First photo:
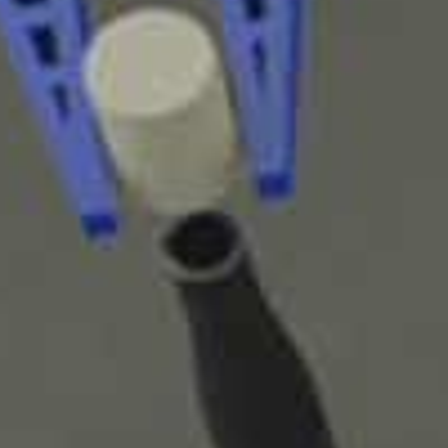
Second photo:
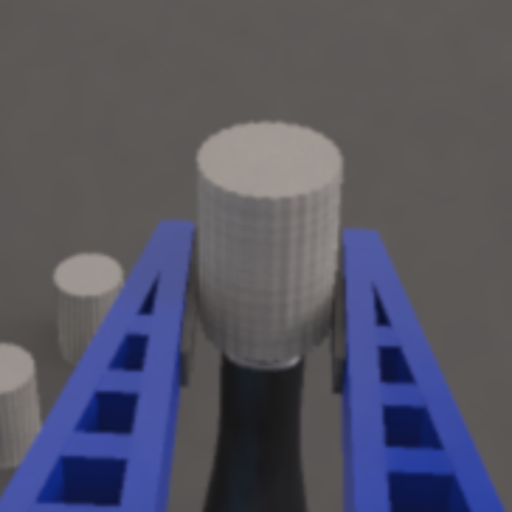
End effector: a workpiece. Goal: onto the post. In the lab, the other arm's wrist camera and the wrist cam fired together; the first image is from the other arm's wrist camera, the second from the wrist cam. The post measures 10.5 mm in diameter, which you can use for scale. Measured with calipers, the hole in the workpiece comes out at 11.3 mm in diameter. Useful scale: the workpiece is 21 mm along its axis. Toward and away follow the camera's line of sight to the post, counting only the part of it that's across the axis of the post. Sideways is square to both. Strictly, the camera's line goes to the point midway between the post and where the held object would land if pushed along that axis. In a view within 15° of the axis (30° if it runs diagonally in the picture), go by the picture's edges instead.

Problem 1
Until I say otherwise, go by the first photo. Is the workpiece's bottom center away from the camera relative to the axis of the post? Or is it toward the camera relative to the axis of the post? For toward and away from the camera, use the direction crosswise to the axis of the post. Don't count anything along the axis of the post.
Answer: Away
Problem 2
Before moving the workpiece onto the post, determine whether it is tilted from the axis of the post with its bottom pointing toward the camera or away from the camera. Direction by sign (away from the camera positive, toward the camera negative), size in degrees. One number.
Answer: +2.0
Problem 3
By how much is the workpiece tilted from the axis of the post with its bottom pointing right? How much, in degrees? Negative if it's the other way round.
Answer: -0.9
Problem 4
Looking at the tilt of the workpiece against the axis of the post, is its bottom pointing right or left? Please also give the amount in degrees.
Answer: Left, 0.9°
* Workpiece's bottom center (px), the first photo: (180, 161)
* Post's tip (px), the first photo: (202, 241)
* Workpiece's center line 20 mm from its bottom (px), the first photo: (150, 69)
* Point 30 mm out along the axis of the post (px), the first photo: (153, 103)
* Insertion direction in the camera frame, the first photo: [0.04, 0.52, 0.86]
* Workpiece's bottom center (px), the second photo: (265, 319)
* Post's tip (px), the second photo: (263, 340)
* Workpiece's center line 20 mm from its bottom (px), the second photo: (269, 169)
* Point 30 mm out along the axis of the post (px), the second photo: (273, 130)
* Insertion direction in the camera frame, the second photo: [-0.03, 0.78, 0.63]
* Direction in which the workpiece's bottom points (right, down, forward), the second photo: [-0.02, 0.80, 0.60]
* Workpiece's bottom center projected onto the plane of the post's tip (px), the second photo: (262, 376)
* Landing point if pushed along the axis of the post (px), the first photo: (194, 200)
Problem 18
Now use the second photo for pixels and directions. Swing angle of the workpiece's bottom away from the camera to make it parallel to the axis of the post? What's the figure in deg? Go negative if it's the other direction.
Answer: +1.9
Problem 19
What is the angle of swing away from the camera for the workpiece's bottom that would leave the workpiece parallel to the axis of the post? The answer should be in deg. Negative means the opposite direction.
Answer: +1.9
